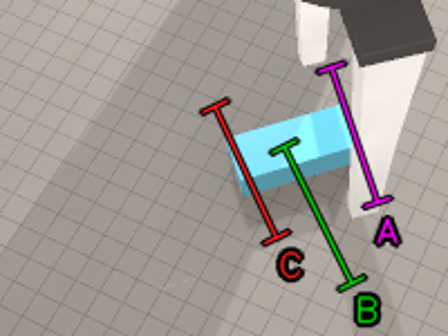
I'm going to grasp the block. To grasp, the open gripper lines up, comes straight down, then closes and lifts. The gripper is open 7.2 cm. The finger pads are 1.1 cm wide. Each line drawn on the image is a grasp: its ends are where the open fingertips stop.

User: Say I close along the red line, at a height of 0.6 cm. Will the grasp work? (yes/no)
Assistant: yes
